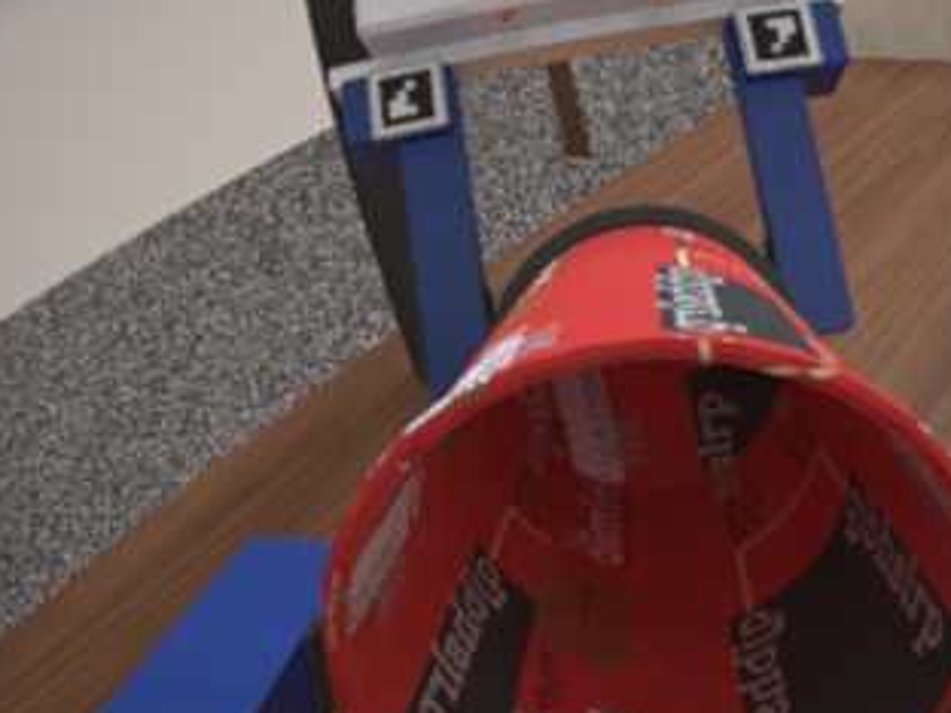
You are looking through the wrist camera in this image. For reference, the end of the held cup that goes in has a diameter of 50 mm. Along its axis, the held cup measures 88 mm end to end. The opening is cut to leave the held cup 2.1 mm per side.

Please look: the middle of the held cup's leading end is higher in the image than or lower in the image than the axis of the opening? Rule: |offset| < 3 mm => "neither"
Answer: neither
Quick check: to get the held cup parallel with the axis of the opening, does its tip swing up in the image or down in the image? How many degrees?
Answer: down, 20°
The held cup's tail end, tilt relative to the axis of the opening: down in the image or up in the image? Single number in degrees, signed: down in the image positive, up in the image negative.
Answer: 20
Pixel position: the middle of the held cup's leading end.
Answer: (648, 364)
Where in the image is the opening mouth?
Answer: (647, 365)
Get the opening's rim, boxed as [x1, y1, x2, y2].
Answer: [504, 223, 789, 508]
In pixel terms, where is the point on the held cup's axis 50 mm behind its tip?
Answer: (656, 493)
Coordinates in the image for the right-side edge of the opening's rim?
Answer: (789, 365)
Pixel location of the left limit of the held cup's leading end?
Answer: (508, 364)
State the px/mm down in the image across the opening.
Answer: 5.3
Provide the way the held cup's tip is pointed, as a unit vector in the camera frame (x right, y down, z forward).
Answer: [-0.02, -0.37, 0.93]
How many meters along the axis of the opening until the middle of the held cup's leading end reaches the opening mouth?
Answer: Can't tell exactly from nearly end-on: about 0.007 to 0.026 m. A side view would help.
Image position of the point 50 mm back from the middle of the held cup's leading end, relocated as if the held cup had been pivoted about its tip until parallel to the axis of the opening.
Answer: (656, 360)
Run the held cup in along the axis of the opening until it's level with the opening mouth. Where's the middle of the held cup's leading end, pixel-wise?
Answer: (647, 364)
